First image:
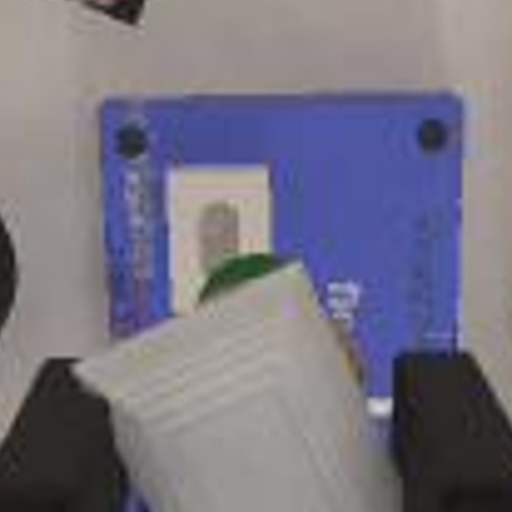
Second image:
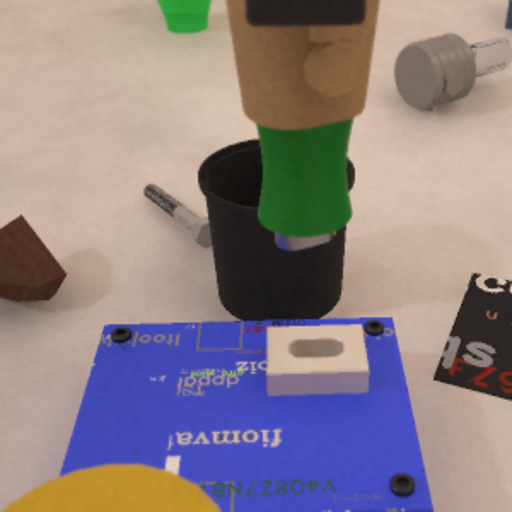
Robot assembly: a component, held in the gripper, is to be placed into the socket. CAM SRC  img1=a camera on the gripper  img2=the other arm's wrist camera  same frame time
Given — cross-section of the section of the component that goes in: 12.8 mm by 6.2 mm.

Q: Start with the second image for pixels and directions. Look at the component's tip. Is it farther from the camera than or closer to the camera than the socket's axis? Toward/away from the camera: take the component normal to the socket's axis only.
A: Closer
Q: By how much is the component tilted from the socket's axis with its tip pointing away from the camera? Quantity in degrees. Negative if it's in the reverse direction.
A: -1
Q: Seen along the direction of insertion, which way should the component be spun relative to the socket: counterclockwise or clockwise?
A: It should be spun clockwise.
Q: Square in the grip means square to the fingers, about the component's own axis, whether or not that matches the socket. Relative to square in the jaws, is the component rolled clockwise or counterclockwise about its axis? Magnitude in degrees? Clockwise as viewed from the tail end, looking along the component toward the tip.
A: Counterclockwise, 24 deg
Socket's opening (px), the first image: [219, 243]
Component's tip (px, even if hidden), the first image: [260, 309]
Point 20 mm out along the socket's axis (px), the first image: [216, 269]
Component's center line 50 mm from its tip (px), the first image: [259, 425]
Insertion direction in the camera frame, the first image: [-0.01, -0.37, 0.93]
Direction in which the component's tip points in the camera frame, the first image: [0.00, -0.37, 0.93]
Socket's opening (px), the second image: [316, 347]
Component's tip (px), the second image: [305, 239]
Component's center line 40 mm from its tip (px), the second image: [303, 39]
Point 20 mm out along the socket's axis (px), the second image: [316, 279]
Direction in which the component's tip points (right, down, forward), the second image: [0.00, 0.82, 0.58]
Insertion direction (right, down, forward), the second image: [0.00, 0.81, 0.59]
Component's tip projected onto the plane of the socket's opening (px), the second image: [306, 366]
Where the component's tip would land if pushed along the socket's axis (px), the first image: [259, 258]
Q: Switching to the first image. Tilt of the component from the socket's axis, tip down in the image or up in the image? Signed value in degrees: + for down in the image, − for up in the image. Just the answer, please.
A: 0
